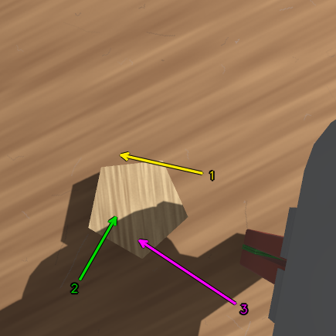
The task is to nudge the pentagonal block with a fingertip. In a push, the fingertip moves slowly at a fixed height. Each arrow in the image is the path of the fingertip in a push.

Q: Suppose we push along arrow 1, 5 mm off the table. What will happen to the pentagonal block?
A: It slides, and turns counterclockwise by about 45° (seen from above).
